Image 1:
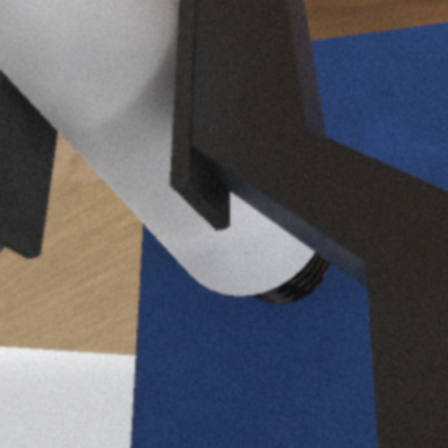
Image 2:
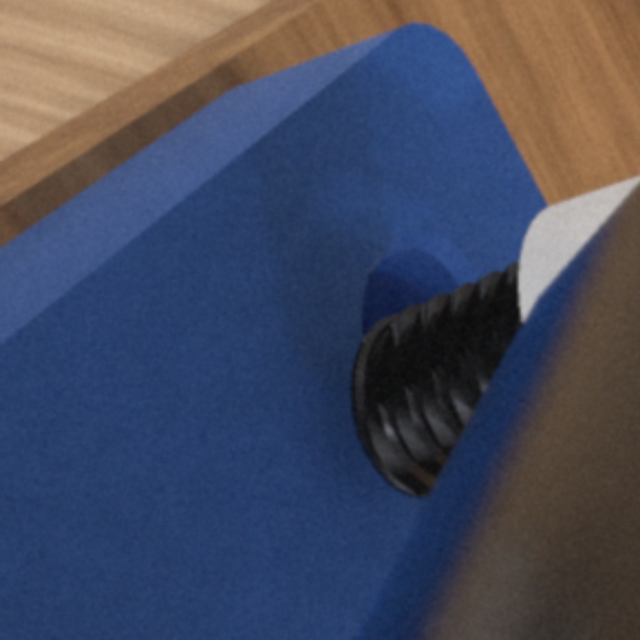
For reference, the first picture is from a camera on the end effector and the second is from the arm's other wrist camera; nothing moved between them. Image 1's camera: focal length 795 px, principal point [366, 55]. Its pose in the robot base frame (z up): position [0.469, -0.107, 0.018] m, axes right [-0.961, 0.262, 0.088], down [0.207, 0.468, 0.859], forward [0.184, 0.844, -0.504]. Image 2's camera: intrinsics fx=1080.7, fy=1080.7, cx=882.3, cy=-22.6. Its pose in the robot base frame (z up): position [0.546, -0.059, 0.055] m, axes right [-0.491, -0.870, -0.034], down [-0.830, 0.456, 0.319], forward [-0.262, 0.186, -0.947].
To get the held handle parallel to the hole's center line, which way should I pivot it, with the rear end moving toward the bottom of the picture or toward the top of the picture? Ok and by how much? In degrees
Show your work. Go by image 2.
Leading end at [411, 405]
10 mm back along its center line: [513, 364]
If it were straight, that would be at [515, 373]
The difference has a component of 9.3 px toward the top of the picture
At about 12.3 px/mm, that's 9.3 / 12.3 = 0.8 mm
Its rear end leans asin(0.8 / 10) = 5° that way, so its leading end points toward the bottom of the picture
=> Down, 5°
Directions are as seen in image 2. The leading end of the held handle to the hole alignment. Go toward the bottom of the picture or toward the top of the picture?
Up
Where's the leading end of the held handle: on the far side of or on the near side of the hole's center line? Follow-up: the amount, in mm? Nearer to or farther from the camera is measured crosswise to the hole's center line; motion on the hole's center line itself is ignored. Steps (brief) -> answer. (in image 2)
Image 2: leading end at [411, 405], hole at [434, 332]
Image 1: leading end at [285, 255], hole at [289, 190]
Let g be the gap along the axis, d the offset away from image 2's camera, and s the offset downward in image 2
s ≈ 5.5 mm
In image 2 it looks -3.0 mm out along the axis: 0.83 g + 0.56 d - 0.02 s = -3.0
In image 1 it looks -5.5 mm across the axis (right is positive): 0.81 d + 0.58 s = -5.5
Solving: g = 3.8 mm, d = -10.7 mm
=> Near side, 10.7 mm
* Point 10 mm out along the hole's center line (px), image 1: [277, 168]
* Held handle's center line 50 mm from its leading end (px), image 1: [157, 108]
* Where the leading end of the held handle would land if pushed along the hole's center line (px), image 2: [371, 417]
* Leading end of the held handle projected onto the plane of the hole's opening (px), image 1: [290, 262]
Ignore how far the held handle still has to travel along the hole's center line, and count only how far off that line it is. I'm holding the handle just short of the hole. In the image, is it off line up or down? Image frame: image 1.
down
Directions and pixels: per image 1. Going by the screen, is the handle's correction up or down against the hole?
The correction is up on the screen.
